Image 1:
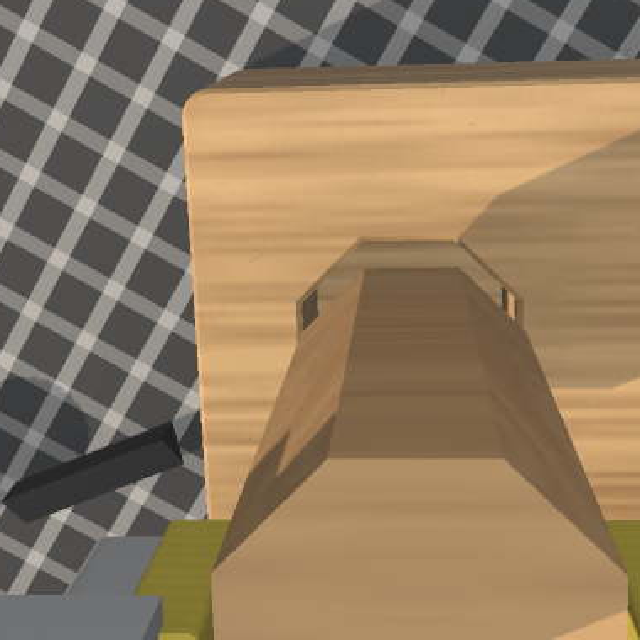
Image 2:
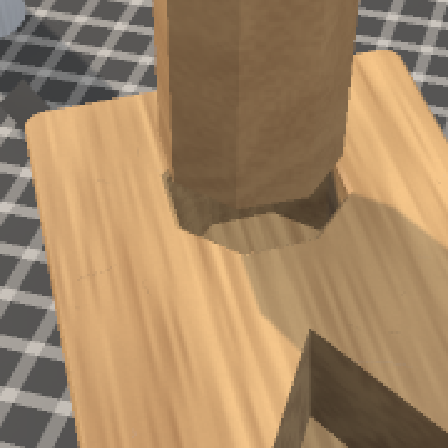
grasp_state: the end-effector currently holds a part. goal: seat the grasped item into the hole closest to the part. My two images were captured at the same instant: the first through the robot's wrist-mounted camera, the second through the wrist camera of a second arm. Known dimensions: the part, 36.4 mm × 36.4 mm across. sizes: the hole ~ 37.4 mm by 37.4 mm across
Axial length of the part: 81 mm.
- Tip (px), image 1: (413, 376)
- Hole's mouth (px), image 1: (409, 345)
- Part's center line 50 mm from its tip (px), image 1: (415, 505)
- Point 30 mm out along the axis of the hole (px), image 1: (410, 413)
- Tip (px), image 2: (250, 143)
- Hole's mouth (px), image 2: (256, 183)
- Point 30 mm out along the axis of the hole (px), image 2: (251, 77)
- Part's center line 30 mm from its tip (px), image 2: (254, 28)
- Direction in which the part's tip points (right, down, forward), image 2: [-0.07, 0.73, 0.68]
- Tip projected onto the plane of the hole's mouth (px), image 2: (253, 186)
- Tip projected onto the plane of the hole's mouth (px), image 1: (413, 350)
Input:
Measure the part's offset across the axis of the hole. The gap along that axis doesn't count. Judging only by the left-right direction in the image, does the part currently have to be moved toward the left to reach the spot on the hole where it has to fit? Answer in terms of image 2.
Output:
No
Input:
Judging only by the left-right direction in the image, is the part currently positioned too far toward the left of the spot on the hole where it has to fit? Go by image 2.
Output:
Yes
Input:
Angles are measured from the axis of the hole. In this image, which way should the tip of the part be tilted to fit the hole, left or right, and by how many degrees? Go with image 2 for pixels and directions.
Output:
Right, 3 degrees
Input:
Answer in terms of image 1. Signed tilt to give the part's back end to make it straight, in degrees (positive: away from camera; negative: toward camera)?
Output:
+4°
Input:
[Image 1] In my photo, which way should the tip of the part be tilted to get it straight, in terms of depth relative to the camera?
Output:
Toward the camera
